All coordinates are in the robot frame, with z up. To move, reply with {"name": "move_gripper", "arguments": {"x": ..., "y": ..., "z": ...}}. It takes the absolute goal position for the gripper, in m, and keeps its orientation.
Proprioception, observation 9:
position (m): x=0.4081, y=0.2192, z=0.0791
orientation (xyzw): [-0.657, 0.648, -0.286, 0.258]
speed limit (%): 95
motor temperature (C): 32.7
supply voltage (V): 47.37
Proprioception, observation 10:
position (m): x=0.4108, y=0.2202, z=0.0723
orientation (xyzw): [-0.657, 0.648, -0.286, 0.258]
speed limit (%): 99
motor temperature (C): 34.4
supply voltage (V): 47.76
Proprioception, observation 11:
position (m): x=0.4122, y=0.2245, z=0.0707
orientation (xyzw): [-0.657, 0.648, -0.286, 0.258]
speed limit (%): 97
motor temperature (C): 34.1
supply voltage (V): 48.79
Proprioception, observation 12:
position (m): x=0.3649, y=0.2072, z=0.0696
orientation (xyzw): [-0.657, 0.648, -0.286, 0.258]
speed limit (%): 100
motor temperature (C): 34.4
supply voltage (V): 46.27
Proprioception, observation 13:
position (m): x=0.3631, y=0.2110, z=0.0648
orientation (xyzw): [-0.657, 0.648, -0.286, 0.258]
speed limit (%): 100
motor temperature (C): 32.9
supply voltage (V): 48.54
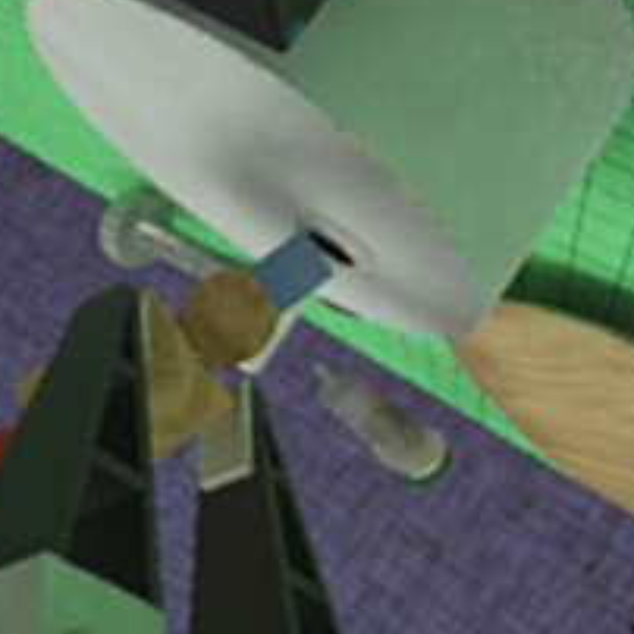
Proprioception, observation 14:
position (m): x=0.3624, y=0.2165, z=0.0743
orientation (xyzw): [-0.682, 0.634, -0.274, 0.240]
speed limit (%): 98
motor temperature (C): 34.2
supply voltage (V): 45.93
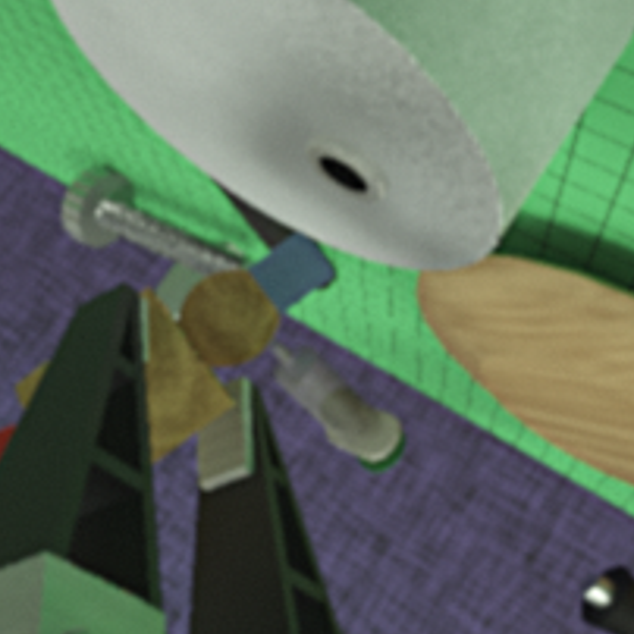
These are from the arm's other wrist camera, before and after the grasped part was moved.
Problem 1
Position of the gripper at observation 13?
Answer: x=0.3631, y=0.2110, z=0.0648

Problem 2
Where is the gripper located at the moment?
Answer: x=0.3624, y=0.2165, z=0.0743
